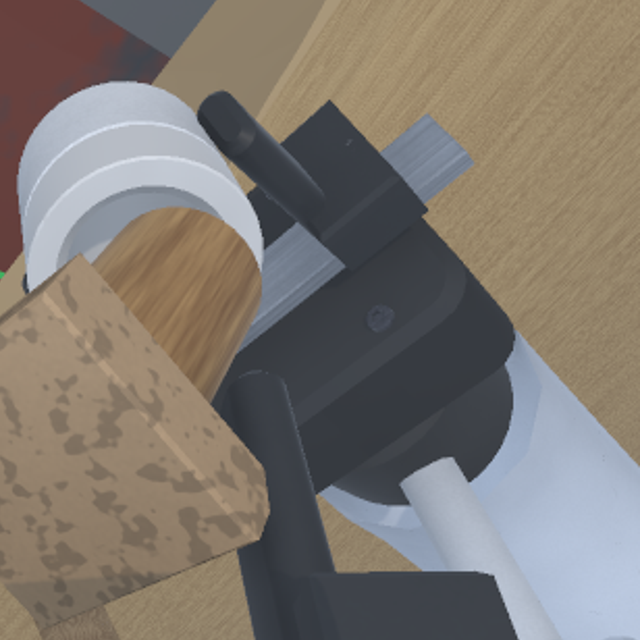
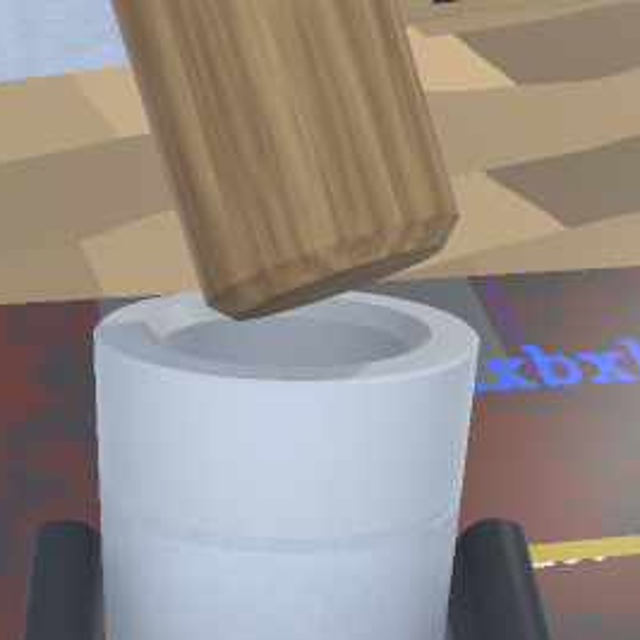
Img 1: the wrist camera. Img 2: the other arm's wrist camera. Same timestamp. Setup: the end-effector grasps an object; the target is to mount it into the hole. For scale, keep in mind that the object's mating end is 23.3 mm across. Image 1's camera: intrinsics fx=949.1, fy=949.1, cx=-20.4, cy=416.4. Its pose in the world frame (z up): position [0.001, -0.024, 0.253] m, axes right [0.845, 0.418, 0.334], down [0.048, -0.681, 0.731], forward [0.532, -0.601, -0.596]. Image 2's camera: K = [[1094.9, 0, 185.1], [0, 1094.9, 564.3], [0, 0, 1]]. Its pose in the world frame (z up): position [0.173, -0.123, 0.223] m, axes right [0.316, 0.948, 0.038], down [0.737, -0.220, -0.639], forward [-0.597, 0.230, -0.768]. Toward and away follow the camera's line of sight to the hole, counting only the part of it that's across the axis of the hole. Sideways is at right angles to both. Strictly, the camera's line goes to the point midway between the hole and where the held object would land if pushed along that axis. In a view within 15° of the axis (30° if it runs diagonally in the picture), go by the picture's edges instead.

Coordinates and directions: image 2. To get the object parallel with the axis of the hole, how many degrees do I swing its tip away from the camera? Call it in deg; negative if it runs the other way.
+18
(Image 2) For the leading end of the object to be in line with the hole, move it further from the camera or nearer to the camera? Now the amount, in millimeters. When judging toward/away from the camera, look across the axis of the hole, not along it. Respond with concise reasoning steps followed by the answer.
Image 2: tip at [337, 285], hole at [284, 326]
Image 1: tip at [184, 277], hole at [144, 270]
Let g be the gap along the axis, d the offset away from image 2's camera, and s the offset to the right in image 2
s ≈ 4.6 mm
In image 2 it looks 3.8 mm out along the axis: 0.97 g + 0.24 d - 0.01 s = 3.8
In image 1 it looks 2.8 mm out along the axis: 0.48 g - 0.83 d - 0.29 s = 2.8
Solving: g = 4.5 mm, d = -2.4 mm
=> Further, 2.4 mm
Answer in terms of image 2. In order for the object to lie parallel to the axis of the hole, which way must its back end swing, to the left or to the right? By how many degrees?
Right, 20°
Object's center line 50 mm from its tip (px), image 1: [53, 469]
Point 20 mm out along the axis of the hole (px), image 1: [167, 338]
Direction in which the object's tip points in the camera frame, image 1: [0.44, -0.53, 0.73]
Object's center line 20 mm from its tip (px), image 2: [270, 63]
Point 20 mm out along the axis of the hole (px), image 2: [293, 95]
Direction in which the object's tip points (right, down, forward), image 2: [0.31, 0.95, 0.10]
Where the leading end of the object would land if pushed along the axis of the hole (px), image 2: [334, 334]
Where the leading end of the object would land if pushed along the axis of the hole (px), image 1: [179, 263]
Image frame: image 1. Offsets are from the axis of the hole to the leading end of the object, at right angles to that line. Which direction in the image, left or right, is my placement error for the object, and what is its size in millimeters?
Right, 5.1 mm
